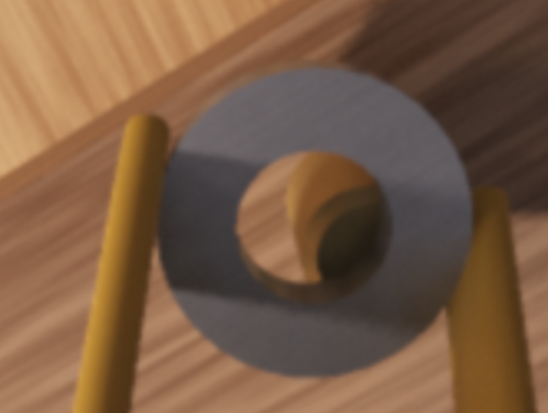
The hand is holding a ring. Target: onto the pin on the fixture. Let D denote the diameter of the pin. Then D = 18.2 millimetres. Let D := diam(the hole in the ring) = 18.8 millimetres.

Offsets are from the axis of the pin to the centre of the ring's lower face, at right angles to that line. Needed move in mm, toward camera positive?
-9.5 mm
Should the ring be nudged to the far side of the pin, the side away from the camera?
Yes
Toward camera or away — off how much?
9.5 mm toward the camera.
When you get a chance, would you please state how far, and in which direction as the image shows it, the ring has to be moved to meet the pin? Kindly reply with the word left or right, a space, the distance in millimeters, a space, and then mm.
right 5.6 mm
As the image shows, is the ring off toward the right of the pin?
No
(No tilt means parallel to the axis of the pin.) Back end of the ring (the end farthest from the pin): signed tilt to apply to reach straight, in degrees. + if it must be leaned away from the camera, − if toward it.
6°
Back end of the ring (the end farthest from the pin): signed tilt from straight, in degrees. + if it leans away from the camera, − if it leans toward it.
-6°
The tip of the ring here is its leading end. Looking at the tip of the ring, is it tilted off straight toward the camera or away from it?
Away
